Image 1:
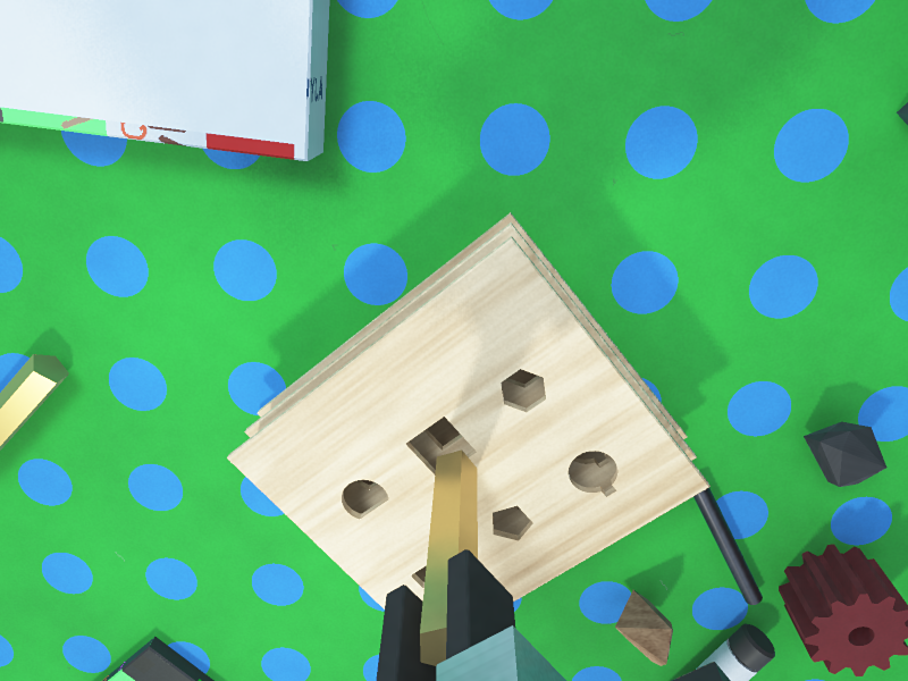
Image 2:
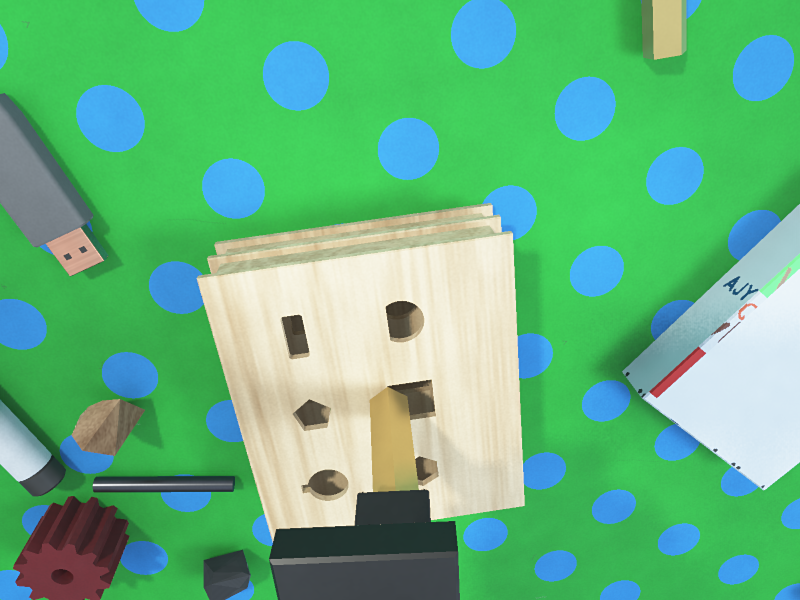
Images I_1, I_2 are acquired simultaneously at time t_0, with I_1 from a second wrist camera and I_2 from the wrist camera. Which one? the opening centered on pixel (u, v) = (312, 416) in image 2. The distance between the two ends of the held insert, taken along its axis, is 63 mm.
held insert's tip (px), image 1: (455, 468)
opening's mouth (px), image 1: (510, 523)
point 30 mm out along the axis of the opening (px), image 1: (512, 599)
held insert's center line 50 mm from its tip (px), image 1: (448, 599)
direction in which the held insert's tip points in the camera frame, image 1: [0.03, -0.38, 0.92]
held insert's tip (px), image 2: (388, 403)
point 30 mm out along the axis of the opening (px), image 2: (308, 483)
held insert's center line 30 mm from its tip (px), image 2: (394, 471)
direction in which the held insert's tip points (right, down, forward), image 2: [-0.06, -0.46, 0.88]
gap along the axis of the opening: 0.0004 m
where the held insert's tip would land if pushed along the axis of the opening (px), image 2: (388, 402)
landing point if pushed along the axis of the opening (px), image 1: (455, 467)
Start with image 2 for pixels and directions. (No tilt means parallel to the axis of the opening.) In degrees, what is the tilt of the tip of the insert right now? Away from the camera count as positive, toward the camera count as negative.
-2°
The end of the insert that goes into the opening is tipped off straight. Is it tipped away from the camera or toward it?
toward
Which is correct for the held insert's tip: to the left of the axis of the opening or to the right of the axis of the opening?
right
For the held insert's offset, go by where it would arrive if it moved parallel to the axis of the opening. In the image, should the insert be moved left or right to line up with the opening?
Left
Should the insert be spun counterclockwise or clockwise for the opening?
Counterclockwise
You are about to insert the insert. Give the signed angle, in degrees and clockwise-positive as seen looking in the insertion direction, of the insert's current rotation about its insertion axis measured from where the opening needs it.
+3°
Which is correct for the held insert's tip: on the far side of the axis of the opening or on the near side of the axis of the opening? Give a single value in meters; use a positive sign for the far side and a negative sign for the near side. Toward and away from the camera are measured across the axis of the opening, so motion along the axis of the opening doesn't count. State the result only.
-0.0040
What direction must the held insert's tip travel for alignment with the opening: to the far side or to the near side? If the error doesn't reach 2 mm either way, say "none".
far side
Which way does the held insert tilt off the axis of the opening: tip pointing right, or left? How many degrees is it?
right, 1 deg
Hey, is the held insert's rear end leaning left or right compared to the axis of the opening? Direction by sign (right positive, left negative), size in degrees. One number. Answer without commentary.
-1
